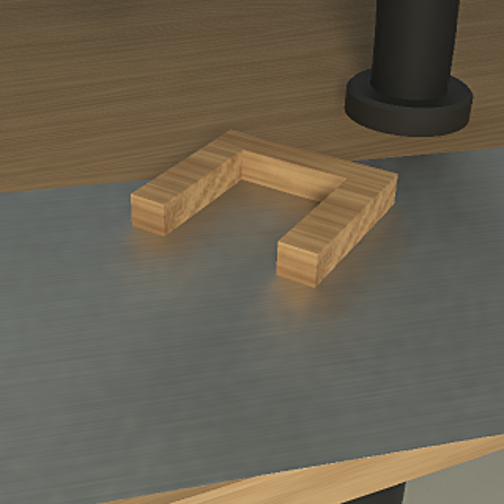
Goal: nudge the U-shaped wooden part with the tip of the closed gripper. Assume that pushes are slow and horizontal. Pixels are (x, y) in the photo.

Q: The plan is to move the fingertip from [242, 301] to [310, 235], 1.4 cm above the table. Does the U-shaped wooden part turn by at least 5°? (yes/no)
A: yes
